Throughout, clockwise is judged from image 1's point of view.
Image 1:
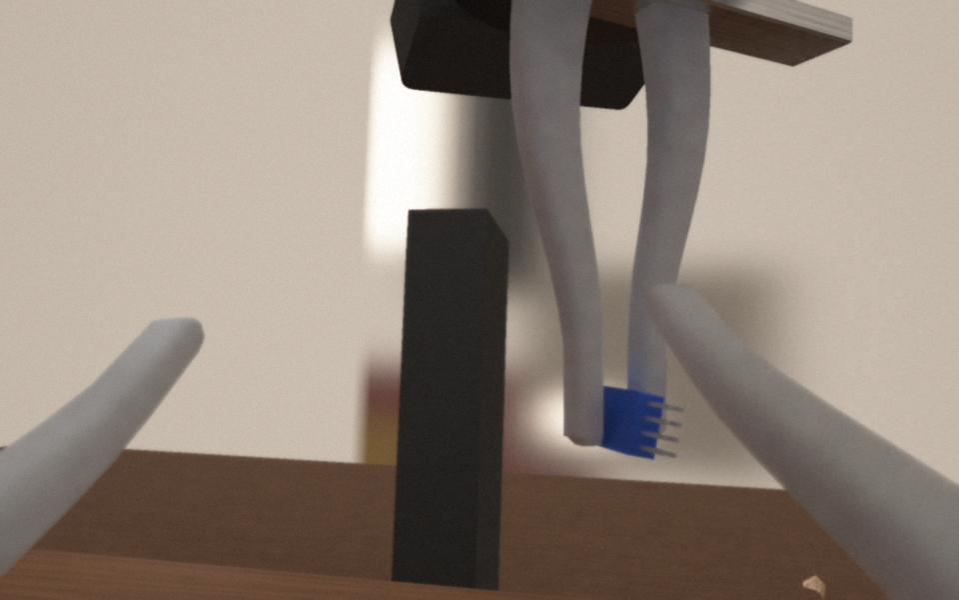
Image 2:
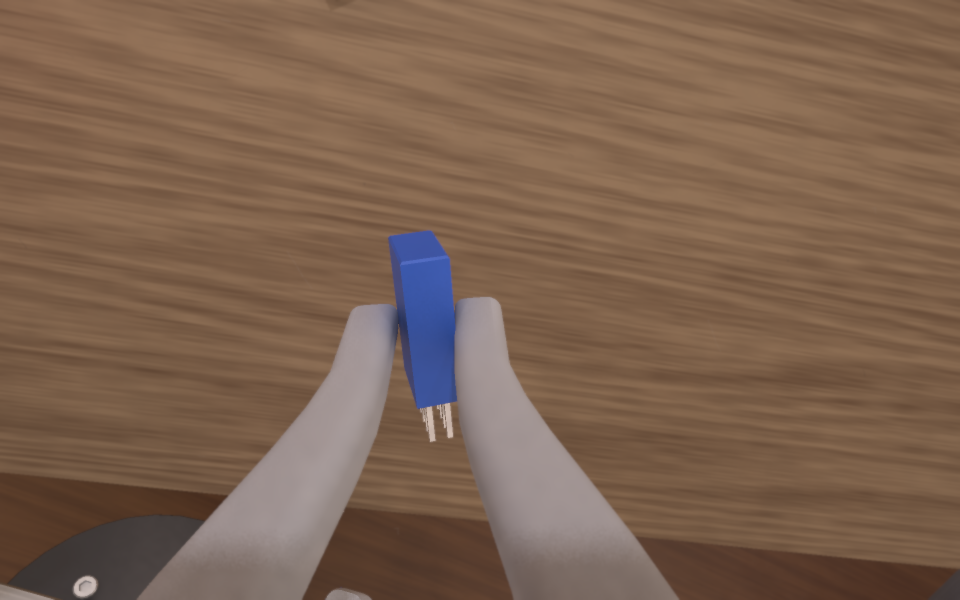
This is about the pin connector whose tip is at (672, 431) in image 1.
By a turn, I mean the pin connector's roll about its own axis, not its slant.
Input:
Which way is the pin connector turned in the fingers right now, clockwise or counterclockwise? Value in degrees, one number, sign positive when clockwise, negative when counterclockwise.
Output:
12.8

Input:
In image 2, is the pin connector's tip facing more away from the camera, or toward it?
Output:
Away

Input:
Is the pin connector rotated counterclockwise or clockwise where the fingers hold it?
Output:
Clockwise
